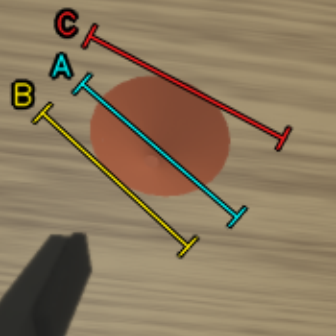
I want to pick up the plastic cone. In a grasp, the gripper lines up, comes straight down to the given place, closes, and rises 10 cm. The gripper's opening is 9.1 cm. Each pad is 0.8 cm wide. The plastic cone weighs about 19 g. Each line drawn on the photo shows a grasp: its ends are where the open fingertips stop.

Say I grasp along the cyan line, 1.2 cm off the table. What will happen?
It slips out of the fingers as they lift.
